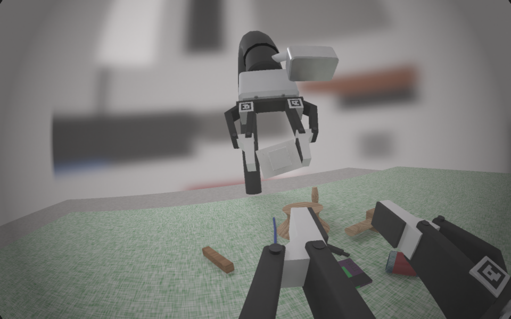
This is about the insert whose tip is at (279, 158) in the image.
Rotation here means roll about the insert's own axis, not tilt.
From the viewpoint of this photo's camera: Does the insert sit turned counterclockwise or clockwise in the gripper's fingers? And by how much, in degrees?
13° counterclockwise

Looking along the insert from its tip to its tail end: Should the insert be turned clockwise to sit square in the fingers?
yes

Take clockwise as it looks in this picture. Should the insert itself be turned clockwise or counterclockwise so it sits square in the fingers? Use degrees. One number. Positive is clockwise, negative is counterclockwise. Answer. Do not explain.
13

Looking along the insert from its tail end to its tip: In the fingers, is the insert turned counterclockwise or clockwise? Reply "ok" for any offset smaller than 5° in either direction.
clockwise
